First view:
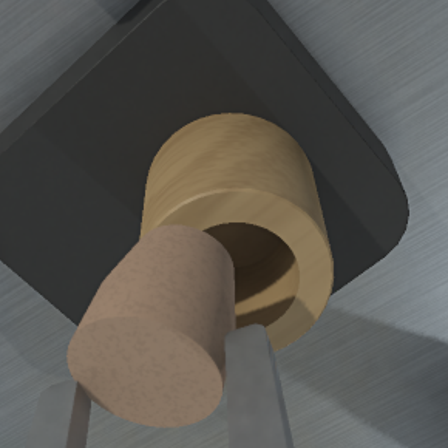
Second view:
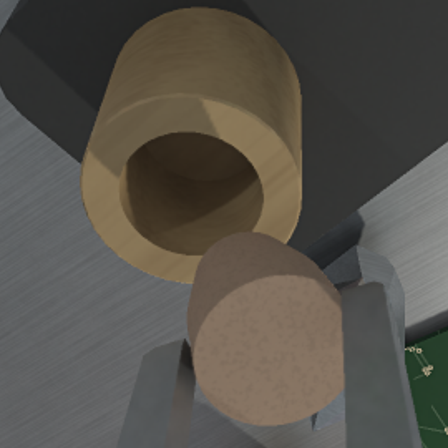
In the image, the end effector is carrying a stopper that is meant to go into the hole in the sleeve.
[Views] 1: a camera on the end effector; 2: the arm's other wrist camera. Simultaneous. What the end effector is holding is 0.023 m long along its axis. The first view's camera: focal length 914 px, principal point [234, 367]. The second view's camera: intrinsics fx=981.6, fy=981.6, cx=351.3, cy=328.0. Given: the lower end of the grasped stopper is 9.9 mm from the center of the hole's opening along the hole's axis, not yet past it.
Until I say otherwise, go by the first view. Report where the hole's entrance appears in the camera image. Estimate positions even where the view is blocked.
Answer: [235, 280]
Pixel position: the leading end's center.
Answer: [184, 265]
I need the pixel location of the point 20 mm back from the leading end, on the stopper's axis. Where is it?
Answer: [150, 358]
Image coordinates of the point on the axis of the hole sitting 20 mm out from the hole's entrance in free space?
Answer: [239, 348]
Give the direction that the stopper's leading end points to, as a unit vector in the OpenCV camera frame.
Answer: [0.20, -0.72, 0.66]
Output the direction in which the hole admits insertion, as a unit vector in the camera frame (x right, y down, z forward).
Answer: [-0.03, -0.59, 0.81]
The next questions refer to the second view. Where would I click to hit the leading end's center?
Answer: [246, 280]
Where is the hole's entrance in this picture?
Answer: [191, 196]
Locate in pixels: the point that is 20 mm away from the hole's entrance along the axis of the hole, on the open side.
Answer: [179, 274]
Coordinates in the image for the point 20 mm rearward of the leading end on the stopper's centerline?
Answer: [273, 342]
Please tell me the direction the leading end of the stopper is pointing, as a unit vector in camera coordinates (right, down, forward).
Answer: [-0.27, -0.44, 0.85]
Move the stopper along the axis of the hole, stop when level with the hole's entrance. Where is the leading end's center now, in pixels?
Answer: [249, 243]
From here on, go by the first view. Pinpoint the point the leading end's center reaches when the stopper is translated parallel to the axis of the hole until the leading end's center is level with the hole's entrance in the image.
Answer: [185, 234]
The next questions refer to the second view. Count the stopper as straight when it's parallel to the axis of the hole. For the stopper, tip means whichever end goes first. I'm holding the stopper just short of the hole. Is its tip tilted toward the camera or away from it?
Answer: Away from the camera.
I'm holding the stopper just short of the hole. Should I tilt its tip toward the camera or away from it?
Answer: Toward the camera.
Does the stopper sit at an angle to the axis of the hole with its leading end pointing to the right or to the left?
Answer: left
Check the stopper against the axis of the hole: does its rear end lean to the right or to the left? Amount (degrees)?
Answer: right, 11 degrees
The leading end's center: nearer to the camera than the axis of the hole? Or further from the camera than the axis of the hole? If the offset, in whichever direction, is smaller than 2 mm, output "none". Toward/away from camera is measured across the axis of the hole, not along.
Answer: further
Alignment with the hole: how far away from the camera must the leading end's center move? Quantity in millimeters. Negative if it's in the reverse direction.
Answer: -7.1
